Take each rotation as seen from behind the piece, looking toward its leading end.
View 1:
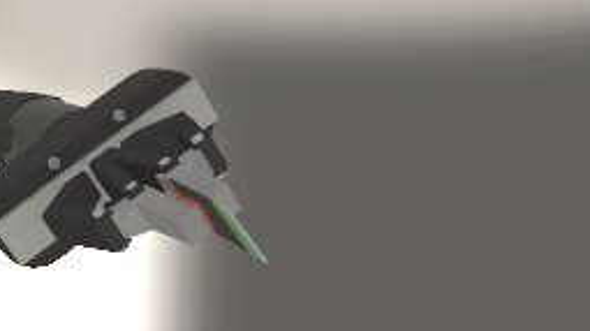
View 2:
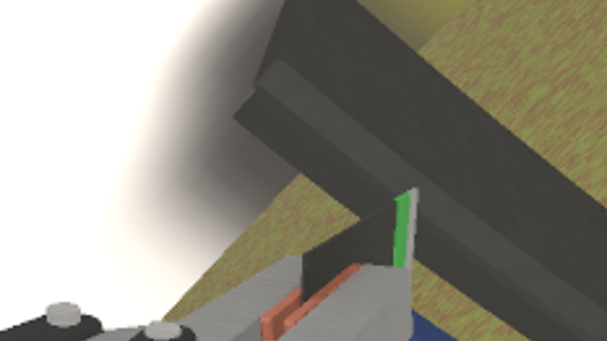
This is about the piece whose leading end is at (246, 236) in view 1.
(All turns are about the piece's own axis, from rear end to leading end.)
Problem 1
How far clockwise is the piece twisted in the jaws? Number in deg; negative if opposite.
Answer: 5.7
